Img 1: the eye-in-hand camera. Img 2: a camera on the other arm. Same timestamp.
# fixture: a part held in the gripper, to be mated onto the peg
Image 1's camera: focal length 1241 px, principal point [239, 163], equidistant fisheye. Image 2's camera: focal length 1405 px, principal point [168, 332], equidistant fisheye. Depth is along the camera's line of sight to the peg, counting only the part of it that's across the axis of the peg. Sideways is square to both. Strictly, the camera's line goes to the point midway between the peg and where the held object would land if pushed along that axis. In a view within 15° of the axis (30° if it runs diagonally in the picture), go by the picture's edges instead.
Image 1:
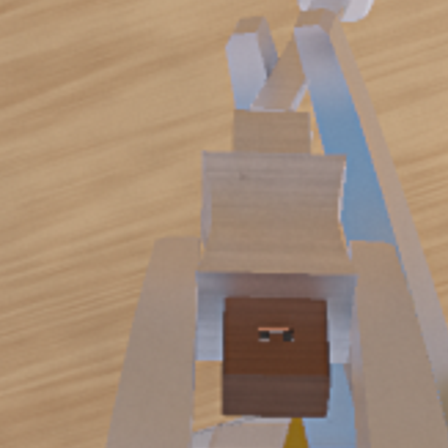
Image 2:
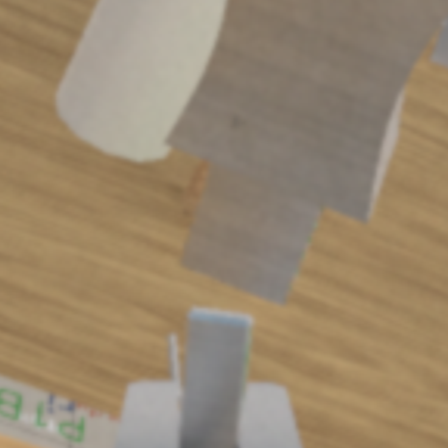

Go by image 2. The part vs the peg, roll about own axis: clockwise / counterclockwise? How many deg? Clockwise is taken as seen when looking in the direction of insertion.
5 degrees clockwise
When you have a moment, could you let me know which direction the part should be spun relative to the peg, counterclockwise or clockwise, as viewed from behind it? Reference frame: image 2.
Counterclockwise
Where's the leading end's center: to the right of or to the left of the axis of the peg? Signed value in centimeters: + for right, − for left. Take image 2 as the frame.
0.15
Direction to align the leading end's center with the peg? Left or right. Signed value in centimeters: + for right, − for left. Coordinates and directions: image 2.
-0.15
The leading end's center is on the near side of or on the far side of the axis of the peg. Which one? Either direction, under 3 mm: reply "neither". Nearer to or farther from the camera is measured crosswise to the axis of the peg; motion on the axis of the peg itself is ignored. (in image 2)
neither
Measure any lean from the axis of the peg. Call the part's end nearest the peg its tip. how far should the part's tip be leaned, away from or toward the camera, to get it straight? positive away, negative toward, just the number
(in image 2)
-13°
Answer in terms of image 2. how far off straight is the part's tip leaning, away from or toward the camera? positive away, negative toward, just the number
+13°
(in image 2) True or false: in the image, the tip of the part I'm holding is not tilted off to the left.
False
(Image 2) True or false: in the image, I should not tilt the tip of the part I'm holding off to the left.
True
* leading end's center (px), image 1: [270, 127]
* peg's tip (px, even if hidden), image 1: [269, 116]
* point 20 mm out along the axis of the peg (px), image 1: [236, 176]
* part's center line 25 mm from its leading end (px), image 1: [272, 240]
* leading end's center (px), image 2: [238, 268]
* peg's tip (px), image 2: [220, 313]
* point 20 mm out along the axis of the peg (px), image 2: [235, 126]
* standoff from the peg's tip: 0.49 cm
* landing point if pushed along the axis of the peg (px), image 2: [235, 312]
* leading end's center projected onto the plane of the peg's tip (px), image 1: [278, 113]
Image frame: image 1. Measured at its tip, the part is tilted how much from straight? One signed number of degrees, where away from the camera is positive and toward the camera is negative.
-4°
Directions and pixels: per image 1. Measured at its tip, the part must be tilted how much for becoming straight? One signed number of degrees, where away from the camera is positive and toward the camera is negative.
+4°
